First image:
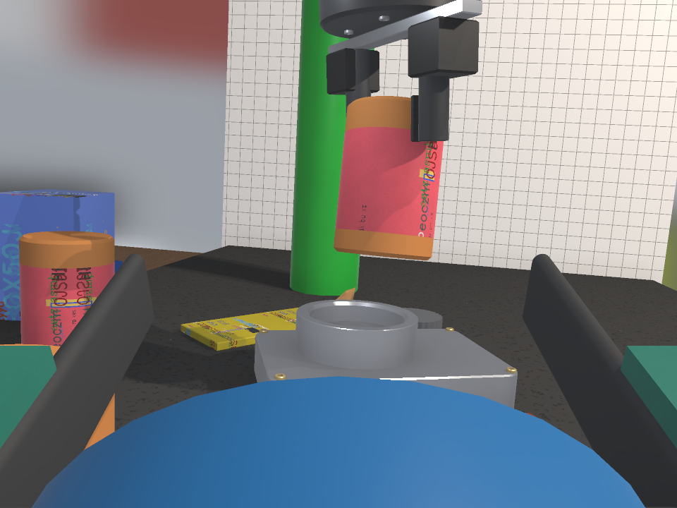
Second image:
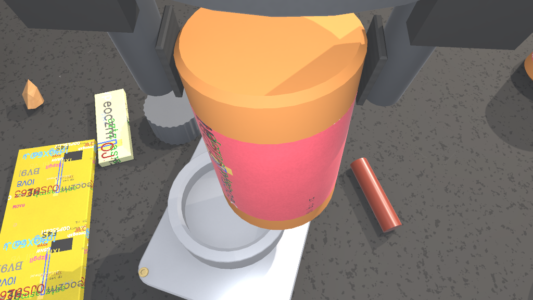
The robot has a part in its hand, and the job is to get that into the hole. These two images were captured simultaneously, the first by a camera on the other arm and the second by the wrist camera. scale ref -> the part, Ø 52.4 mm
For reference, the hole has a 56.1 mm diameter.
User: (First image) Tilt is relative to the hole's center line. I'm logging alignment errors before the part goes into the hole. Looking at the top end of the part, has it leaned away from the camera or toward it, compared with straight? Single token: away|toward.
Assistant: away
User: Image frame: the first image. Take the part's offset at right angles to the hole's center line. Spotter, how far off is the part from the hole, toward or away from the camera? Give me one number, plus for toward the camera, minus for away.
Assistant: +24.1 mm
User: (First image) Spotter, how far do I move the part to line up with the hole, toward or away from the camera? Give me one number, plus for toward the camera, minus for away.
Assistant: -24.1 mm
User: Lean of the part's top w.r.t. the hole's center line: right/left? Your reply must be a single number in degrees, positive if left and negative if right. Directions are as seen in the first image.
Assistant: -2
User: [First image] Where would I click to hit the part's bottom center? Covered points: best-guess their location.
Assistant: (381, 255)
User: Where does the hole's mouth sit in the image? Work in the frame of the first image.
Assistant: (357, 313)
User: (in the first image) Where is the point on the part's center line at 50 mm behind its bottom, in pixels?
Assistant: (391, 162)
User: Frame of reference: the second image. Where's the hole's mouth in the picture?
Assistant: (229, 198)
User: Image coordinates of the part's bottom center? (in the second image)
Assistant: (278, 178)
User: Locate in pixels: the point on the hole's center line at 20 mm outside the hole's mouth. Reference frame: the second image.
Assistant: (226, 184)
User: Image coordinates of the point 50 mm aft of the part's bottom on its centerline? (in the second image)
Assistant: (273, 104)
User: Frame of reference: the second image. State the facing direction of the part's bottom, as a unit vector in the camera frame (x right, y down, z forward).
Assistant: [0.06, 0.57, 0.82]
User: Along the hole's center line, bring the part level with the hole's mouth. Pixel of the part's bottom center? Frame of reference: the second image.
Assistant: (274, 205)
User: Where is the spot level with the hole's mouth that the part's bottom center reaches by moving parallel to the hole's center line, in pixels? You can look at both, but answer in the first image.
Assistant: (377, 325)
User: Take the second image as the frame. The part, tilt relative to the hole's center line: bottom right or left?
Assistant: right
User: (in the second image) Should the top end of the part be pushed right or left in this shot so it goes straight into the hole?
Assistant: Right.
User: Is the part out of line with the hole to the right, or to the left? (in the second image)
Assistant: right
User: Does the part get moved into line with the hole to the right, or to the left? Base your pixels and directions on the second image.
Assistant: left
